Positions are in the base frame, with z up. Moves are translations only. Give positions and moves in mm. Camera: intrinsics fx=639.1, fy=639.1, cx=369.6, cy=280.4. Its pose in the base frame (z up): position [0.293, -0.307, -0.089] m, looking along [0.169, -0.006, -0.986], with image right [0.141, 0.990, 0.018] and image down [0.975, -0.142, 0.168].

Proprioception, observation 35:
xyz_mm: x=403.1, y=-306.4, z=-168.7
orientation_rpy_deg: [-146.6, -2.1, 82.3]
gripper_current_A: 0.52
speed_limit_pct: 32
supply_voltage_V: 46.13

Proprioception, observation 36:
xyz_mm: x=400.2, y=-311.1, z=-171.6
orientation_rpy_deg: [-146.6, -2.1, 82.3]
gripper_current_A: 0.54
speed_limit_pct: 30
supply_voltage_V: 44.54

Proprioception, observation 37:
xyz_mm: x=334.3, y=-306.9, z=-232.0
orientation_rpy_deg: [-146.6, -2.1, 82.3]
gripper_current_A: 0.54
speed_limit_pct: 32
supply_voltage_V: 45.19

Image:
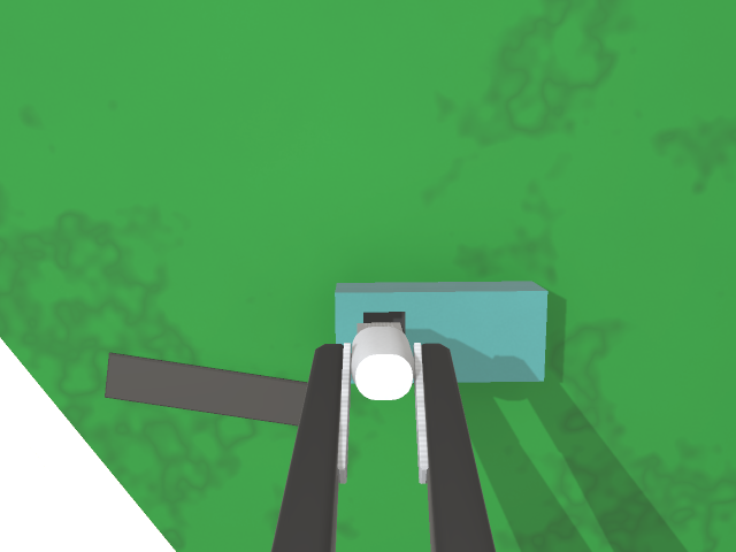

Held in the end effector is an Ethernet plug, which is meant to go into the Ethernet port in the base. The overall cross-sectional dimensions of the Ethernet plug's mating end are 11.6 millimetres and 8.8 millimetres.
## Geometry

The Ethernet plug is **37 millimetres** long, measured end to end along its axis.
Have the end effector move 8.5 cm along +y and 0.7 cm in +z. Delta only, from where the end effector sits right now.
x=0.0, y=85.0, z=7.0
